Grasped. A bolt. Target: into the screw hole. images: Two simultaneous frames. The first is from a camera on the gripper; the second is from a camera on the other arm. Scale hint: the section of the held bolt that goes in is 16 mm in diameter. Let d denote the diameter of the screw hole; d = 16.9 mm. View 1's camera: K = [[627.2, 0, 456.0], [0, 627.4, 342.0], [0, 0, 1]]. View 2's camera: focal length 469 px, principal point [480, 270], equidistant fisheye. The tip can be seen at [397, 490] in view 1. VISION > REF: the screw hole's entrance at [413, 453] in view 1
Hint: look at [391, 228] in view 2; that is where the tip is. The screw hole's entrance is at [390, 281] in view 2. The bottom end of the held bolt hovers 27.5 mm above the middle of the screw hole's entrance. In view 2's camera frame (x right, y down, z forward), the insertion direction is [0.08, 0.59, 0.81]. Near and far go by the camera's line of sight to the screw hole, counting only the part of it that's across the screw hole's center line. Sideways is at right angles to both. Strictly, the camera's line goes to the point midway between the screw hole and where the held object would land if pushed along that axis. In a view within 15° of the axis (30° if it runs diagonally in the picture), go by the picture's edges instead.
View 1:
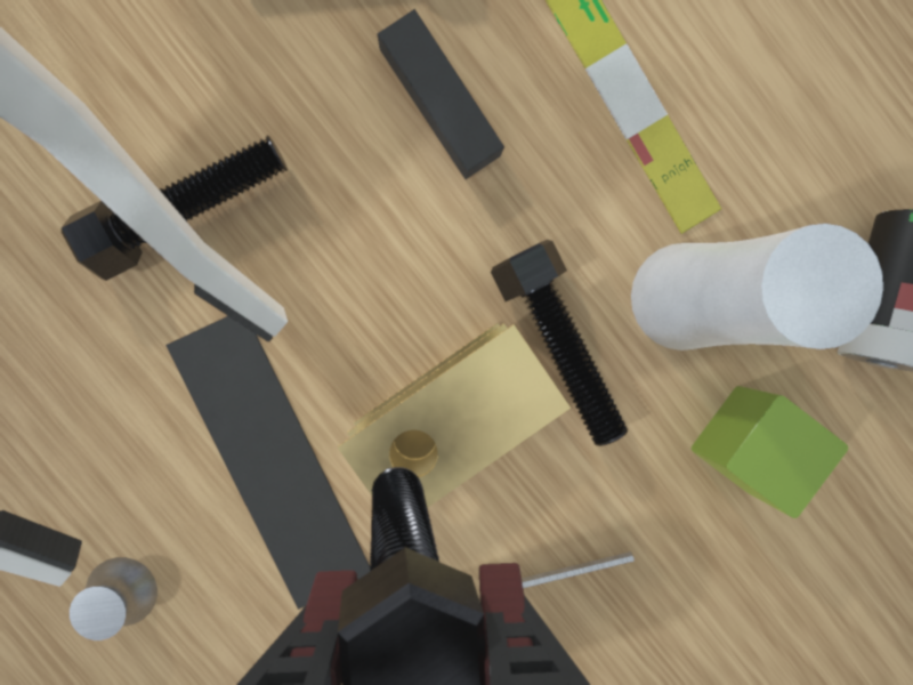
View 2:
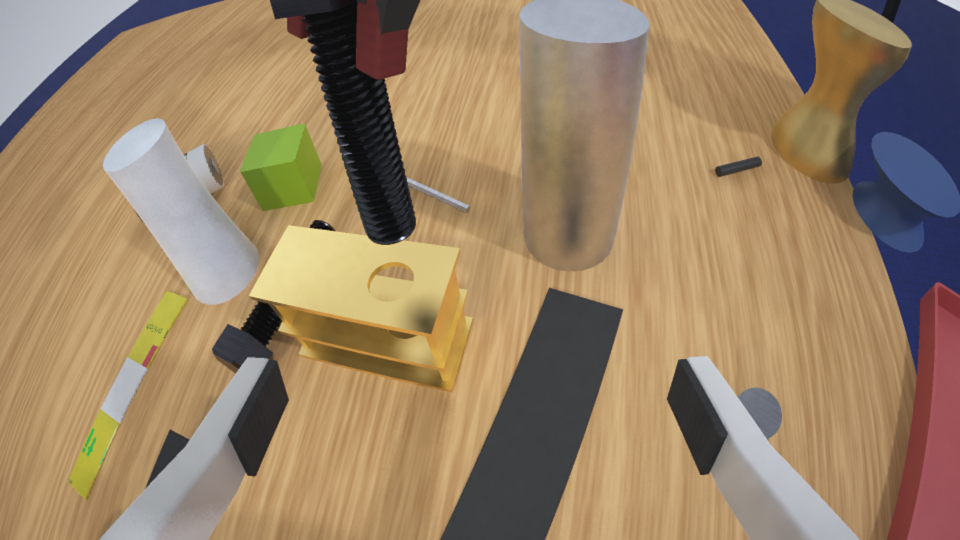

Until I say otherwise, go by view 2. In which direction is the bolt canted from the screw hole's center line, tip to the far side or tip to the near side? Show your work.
If it were straight, the bolt would be seen about 44° from end-on
It's seen about 50° from end-on
Its tail end leans 50 - 44 = 6° to the far side, so its tip points to the near side
So: Near side
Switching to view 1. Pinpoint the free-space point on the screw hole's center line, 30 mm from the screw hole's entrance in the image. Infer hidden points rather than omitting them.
[411, 475]
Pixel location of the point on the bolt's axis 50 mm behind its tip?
[405, 568]
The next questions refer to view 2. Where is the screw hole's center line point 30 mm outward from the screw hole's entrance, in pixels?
[367, 224]
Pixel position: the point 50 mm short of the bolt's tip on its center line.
[351, 75]
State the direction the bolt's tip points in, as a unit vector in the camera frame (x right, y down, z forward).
[0.08, 0.67, 0.74]
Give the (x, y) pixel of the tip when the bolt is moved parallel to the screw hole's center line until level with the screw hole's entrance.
[409, 280]
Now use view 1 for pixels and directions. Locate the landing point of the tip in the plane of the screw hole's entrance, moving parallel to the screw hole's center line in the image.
[400, 468]
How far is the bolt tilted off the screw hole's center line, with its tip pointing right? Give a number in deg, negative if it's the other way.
-5
